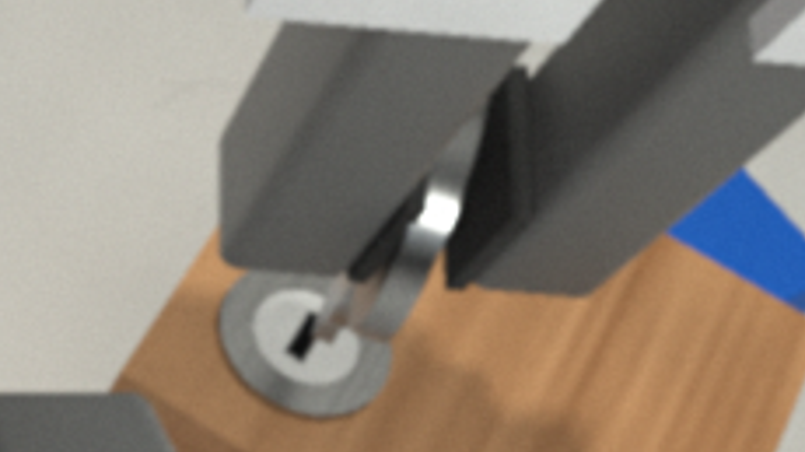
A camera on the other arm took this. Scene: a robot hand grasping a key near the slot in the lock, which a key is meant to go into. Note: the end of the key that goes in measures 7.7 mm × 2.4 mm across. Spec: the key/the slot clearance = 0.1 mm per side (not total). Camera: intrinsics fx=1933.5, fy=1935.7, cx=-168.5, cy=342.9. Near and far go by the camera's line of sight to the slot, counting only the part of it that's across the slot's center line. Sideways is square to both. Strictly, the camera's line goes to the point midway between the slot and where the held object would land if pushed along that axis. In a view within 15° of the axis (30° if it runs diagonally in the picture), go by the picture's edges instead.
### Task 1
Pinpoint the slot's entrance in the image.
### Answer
(306,336)
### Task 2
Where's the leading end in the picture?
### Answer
(324,327)
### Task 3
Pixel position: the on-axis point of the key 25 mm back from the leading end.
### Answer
(373,263)
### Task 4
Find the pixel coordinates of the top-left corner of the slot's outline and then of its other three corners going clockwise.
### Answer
(309,309), (328,321), (302,363), (283,352)
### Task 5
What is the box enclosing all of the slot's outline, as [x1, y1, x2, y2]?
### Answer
[283, 309, 328, 363]
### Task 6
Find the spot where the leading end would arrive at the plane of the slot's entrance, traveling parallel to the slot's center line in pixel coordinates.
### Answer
(303,355)
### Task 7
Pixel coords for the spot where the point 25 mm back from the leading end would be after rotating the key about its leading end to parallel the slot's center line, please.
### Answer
(409,211)
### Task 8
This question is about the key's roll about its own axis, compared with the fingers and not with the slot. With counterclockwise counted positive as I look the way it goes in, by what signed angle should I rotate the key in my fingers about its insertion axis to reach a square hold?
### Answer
16.4°
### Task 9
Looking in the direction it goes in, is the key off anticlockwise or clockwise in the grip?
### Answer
clockwise
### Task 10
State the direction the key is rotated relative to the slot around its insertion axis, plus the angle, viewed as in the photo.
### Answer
counterclockwise, 13.0°
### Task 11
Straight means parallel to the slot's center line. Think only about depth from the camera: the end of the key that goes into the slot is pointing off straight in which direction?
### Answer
Away from the camera
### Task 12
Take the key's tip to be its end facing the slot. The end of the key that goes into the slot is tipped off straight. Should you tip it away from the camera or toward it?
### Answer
toward
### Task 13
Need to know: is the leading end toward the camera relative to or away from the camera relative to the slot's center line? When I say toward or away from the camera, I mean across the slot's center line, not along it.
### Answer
toward
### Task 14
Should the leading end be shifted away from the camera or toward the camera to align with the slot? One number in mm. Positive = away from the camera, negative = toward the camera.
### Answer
3
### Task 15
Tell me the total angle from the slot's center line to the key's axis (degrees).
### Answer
18.7
